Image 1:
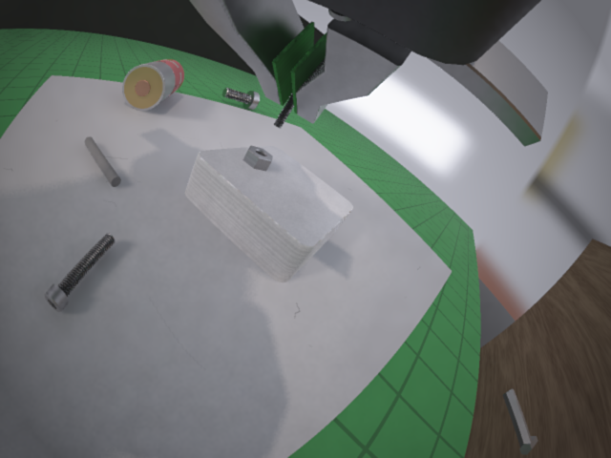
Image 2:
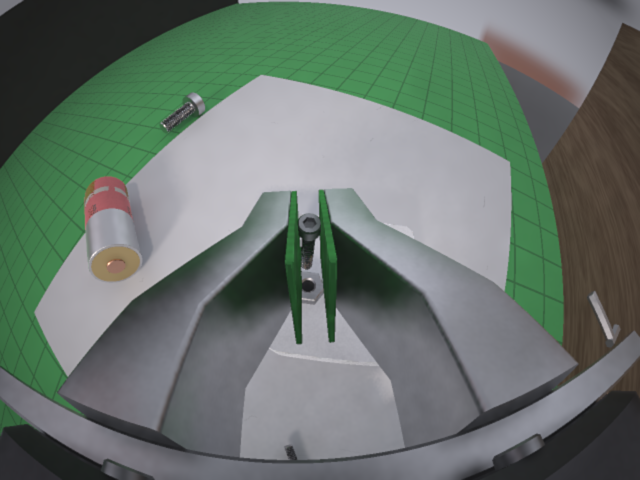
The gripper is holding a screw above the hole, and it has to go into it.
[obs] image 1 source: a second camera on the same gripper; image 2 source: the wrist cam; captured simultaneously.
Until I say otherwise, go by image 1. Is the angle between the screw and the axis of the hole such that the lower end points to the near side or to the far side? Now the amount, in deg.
3° to the far side

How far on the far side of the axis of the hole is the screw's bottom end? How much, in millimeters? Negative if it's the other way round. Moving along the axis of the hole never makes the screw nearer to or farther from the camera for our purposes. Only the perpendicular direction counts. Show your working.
Image 1: lower end at (277, 126), hole at (261, 152)
Image 2: lower end at (306, 264), hole at (307, 285)
Let g be the gap along the axis, d the offset away from image 1's camera, and s the offset to the right in image 1
s ≈ 0.7 mm
In image 1 it looks 13.8 mm out along the axis: 0.94 g + 0.33 d = 13.8
In image 2 it looks 7.1 mm out along the axis: 0.34 g + 0.9 d + 0.27 s = 7.1
Solving: g = 13.8 mm, d = 2.5 mm
Final answer: +2.5
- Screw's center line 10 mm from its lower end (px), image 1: (288, 107)
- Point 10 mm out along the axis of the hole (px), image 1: (271, 133)
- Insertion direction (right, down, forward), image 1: [-0.50, 0.73, 0.48]
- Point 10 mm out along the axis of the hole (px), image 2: (307, 275)
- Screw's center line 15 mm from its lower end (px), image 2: (307, 246)
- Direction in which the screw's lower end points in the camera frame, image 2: [-0.07, 0.48, 0.88]
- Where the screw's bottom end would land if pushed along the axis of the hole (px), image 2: (307, 279)
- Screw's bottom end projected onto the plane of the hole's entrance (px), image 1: (263, 151)
